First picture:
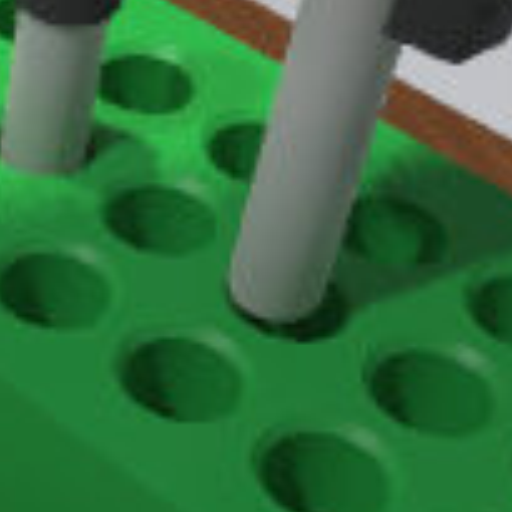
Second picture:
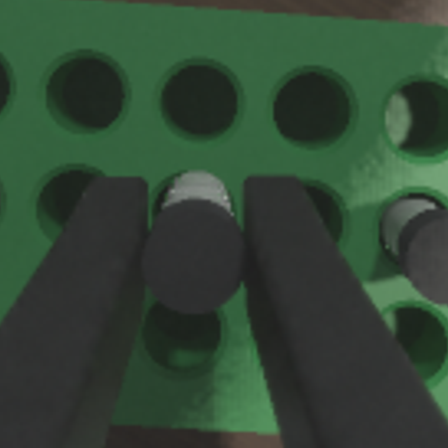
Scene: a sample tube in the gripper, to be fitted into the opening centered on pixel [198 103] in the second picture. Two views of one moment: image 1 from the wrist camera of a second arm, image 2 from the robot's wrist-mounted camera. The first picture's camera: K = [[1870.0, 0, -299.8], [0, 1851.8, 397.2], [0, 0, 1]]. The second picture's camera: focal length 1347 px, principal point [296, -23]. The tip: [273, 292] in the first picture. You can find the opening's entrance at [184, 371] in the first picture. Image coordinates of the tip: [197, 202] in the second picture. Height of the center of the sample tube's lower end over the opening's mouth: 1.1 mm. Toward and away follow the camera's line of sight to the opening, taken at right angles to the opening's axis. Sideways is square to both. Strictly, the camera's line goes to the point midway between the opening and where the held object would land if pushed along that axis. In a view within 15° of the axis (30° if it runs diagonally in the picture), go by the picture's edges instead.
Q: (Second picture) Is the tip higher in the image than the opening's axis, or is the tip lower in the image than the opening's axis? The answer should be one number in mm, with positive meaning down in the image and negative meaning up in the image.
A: 14.5
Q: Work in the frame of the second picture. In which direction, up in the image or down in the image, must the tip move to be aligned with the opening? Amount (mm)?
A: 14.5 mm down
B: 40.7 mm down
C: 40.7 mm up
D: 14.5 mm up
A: D
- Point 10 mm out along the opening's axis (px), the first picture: [204, 297]
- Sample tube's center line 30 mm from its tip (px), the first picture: [345, 44]
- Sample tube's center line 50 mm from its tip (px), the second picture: [194, 258]
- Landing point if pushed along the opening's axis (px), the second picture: [197, 201]
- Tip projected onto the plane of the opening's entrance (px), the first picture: [270, 300]
